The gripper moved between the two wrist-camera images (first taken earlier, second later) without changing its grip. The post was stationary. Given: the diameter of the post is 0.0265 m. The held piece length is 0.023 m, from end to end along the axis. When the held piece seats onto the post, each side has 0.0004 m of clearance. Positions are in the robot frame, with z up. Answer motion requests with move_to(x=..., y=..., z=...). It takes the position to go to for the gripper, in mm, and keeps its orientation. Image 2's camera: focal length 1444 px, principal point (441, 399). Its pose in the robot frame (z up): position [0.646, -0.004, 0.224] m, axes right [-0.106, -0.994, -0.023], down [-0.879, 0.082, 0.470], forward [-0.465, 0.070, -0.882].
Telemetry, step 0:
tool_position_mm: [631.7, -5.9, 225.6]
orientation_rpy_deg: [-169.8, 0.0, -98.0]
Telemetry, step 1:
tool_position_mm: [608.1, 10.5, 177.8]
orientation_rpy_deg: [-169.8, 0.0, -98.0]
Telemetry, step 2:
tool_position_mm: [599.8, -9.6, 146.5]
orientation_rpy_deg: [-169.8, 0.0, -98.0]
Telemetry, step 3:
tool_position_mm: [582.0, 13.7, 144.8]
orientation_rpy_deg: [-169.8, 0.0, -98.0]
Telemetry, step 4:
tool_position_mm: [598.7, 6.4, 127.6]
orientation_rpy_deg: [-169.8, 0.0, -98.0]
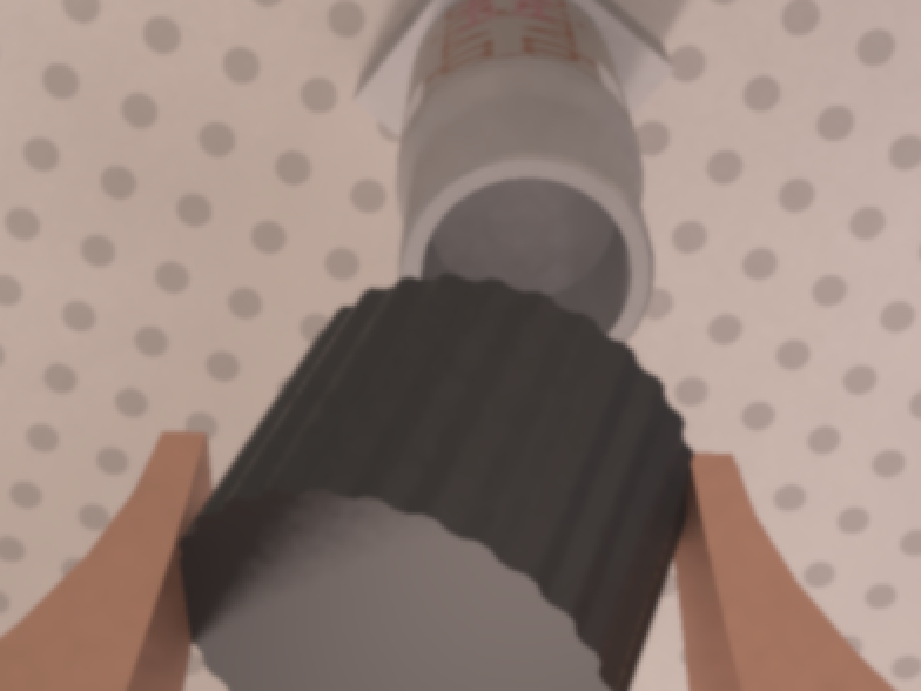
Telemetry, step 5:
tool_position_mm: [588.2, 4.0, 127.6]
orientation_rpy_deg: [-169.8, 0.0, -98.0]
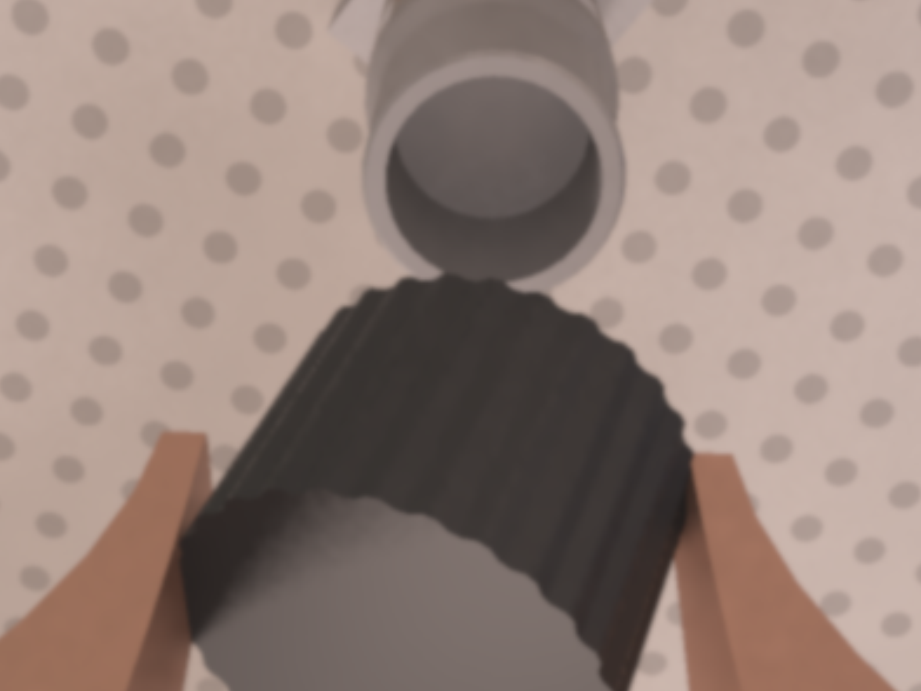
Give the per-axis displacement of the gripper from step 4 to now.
[-10.5, -2.4, 0.0]
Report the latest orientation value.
[-169.8, 0.0, -98.0]
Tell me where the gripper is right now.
[588.2, 4.0, 127.6]
